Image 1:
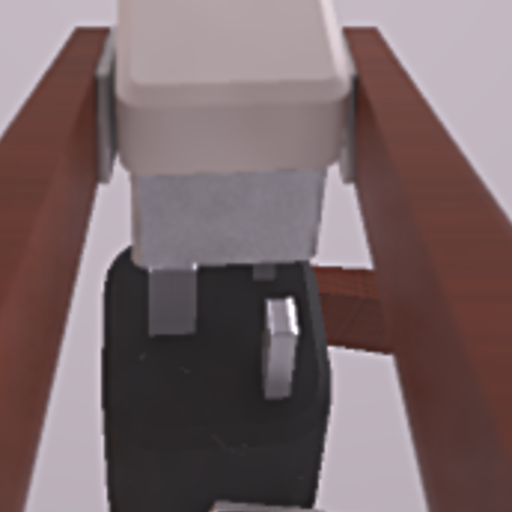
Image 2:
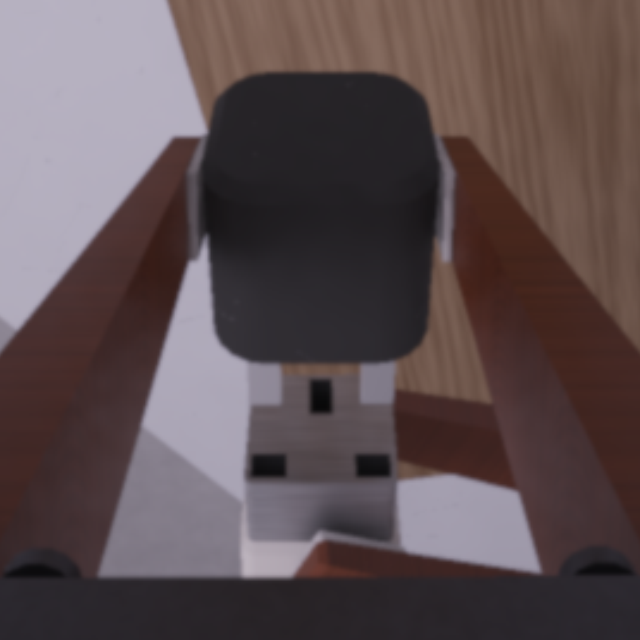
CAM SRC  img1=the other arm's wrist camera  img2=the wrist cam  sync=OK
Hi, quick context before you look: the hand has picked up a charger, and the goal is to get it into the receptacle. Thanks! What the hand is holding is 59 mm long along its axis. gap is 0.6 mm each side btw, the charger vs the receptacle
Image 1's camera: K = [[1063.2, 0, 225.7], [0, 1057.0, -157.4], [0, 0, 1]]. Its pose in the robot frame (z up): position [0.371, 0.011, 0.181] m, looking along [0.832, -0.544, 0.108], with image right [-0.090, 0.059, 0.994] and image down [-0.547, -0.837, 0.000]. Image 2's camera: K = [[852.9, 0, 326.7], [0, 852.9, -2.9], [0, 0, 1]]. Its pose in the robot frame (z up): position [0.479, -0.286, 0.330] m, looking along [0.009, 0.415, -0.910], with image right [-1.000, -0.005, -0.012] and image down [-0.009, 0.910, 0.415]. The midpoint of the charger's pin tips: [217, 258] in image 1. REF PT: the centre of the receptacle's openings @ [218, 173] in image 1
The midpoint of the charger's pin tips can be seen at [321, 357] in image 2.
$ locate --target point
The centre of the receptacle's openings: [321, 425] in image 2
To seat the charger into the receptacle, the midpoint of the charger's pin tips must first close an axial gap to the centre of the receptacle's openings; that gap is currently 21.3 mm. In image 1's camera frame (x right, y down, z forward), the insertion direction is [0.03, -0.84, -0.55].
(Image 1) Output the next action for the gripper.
It's lined up and straight, so guide it straight in.
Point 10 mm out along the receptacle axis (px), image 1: [216, 214]
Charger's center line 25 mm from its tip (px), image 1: [213, 343]
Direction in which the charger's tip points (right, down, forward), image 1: [0.03, -0.84, -0.55]
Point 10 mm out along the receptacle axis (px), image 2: [321, 393]
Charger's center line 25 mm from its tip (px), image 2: [321, 267]
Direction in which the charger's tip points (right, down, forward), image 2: [0.00, 0.90, 0.44]
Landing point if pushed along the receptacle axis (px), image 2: [320, 427]
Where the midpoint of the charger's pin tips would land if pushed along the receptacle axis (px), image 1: [221, 173]
